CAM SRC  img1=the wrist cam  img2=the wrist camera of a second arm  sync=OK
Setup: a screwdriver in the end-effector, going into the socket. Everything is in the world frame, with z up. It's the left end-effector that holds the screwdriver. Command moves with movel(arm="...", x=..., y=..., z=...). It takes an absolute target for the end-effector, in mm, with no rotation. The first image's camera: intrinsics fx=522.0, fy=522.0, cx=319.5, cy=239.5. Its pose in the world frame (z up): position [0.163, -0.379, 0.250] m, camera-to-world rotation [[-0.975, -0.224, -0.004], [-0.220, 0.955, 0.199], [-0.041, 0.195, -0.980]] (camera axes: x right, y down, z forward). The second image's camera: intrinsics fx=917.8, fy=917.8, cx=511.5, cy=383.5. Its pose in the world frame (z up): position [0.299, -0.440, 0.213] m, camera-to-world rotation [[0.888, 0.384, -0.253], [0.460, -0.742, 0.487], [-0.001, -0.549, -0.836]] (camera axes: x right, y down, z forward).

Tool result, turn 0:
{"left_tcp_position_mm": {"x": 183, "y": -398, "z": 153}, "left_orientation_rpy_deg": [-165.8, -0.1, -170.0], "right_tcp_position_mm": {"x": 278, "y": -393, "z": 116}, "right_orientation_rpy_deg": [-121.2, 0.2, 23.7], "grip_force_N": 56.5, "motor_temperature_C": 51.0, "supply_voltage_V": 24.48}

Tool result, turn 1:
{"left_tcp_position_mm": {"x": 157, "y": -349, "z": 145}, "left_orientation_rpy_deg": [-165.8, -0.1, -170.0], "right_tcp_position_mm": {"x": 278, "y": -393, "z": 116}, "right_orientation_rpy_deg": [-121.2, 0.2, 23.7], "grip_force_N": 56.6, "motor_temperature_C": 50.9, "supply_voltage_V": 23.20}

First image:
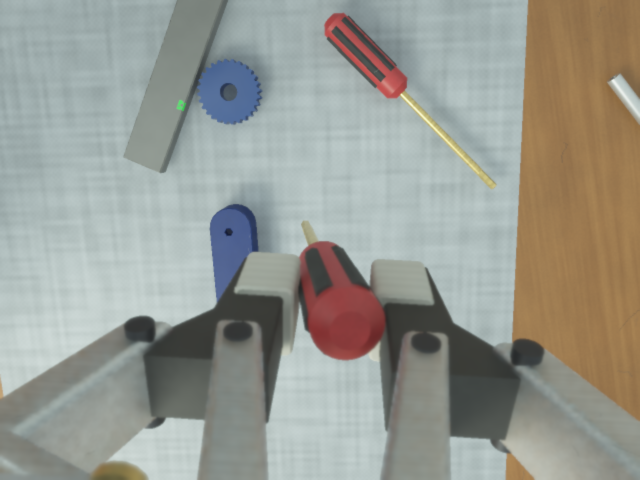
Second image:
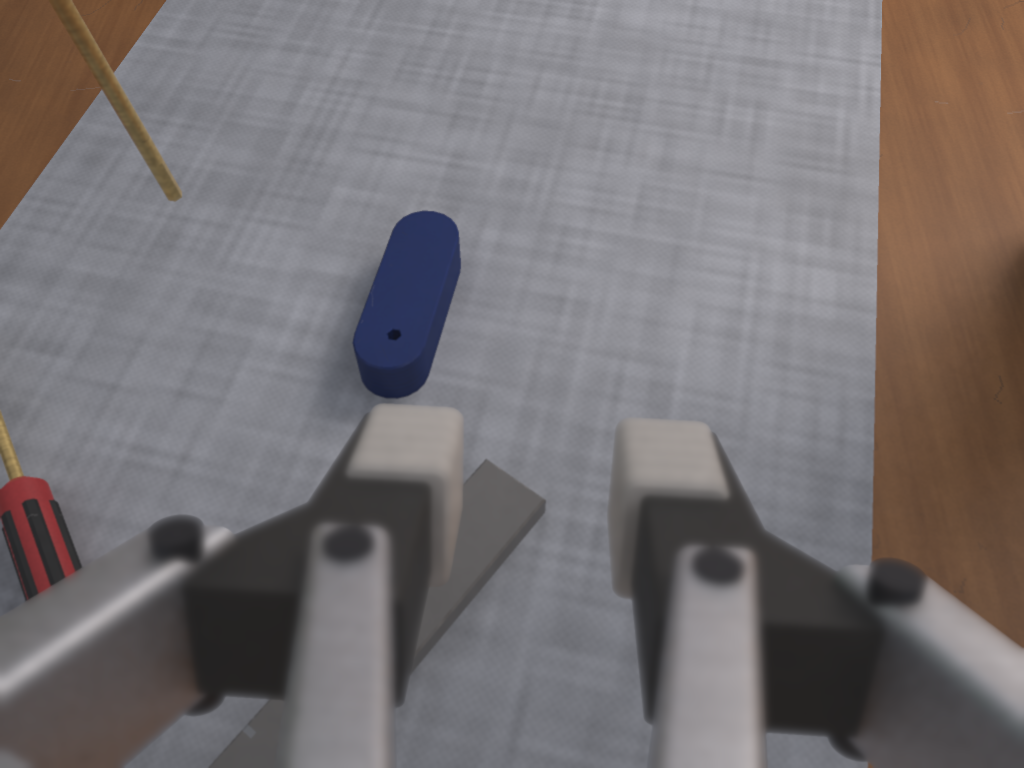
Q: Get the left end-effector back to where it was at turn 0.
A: movel(arm="left", x=183, y=-398, z=153)
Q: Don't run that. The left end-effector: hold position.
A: movel(arm="left", x=157, y=-349, z=145)
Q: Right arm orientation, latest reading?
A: [-121.2, 0.2, 23.7]
